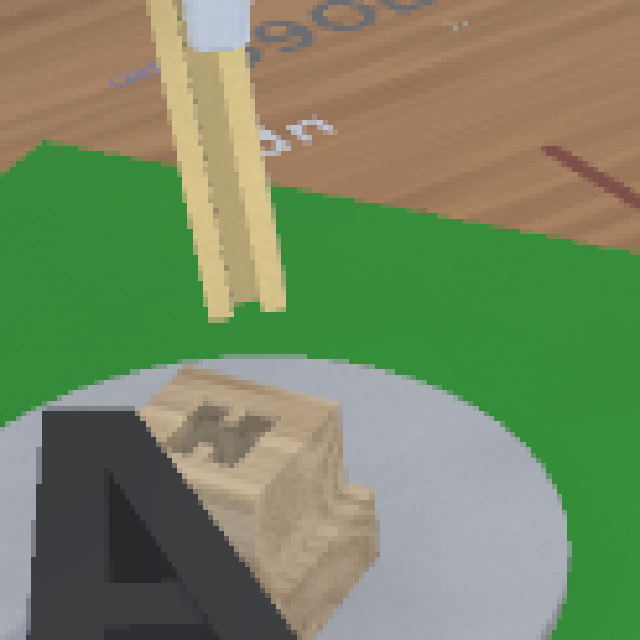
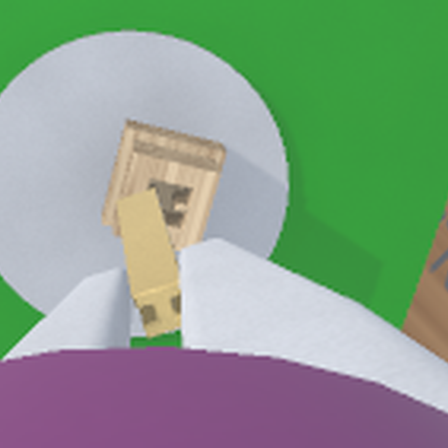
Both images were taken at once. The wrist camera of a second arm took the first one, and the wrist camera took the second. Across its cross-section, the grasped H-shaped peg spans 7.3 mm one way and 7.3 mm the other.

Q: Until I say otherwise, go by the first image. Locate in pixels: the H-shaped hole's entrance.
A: (216, 430)
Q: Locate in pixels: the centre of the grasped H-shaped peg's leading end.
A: (246, 296)
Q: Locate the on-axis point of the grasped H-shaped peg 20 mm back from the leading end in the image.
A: (212, 111)
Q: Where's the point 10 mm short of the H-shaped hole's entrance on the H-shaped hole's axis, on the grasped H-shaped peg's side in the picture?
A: (206, 343)
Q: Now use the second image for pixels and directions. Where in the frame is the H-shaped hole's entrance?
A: (166, 204)
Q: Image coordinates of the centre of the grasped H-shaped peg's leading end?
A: (141, 211)
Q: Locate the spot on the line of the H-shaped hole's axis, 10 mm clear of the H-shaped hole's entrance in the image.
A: (169, 221)
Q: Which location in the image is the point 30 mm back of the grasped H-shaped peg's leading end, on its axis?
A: (157, 280)
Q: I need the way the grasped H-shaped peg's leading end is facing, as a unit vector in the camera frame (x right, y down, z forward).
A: [-0.11, -0.27, 0.96]
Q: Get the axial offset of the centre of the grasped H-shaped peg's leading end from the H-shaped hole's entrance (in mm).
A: 12.1 mm
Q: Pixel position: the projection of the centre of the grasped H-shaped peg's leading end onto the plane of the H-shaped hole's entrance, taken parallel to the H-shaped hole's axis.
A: (139, 192)
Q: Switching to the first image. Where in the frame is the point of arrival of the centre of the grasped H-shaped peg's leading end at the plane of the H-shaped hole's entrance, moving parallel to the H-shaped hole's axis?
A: (257, 402)
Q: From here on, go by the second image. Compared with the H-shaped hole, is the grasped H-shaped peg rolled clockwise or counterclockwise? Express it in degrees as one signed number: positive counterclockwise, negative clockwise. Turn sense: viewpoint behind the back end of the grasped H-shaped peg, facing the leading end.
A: 32.7
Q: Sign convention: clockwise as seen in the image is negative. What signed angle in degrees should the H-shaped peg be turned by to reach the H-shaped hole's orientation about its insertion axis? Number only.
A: -32.7
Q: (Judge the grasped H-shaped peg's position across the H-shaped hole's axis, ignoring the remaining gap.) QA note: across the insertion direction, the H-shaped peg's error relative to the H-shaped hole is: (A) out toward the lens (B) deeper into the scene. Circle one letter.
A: A
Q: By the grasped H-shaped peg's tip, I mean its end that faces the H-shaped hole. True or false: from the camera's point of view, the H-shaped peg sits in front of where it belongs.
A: True
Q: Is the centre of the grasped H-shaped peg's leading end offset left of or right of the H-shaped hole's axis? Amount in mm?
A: Left, 4.9 mm
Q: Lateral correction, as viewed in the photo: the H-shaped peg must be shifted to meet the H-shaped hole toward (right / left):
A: Right
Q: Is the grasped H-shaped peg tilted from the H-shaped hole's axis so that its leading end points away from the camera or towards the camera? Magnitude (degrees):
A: Towards, 3.1 degrees
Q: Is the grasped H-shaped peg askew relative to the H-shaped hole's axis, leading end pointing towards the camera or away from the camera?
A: Towards
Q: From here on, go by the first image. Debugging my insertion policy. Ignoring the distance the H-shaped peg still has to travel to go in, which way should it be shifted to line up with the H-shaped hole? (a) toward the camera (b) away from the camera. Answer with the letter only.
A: a
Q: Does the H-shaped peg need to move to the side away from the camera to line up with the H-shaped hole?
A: No
